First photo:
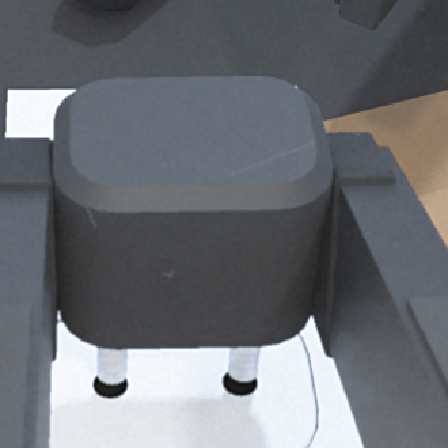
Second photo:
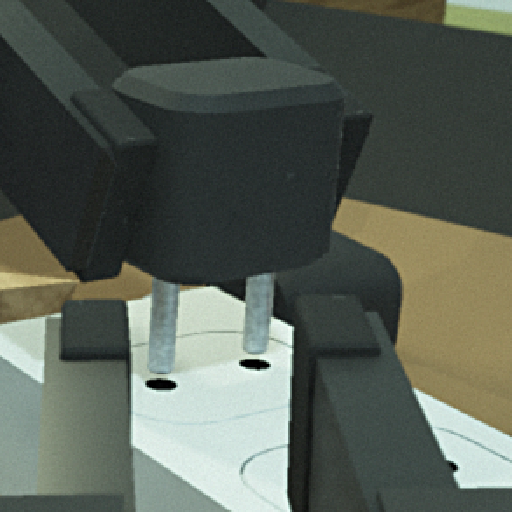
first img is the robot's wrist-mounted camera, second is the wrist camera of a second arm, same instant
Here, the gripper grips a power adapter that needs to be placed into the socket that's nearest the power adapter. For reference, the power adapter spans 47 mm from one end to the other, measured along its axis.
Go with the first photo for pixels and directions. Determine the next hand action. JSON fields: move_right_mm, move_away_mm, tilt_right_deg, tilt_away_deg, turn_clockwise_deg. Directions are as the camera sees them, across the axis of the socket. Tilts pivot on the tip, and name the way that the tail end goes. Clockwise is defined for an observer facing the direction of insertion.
{"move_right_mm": -0.3, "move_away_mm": 0.1, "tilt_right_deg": 0, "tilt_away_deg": 0, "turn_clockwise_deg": 0}
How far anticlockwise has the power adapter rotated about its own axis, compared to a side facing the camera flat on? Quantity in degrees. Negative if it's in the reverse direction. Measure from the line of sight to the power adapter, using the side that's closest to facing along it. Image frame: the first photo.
6
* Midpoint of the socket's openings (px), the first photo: (175, 383)
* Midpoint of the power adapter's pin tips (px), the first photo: (177, 373)
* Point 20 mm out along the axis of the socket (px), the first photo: (180, 290)
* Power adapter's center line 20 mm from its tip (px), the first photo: (182, 278)
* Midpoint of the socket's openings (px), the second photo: (208, 374)
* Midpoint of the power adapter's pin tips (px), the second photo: (208, 360)
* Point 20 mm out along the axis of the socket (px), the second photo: (218, 257)
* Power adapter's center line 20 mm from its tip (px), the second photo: (217, 243)
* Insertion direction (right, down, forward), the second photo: [-0.05, 0.92, 0.39]
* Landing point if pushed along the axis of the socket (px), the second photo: (207, 374)
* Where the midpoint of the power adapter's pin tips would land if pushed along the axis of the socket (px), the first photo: (176, 384)
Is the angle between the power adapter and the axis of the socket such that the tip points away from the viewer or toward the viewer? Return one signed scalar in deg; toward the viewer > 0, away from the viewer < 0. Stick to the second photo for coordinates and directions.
0
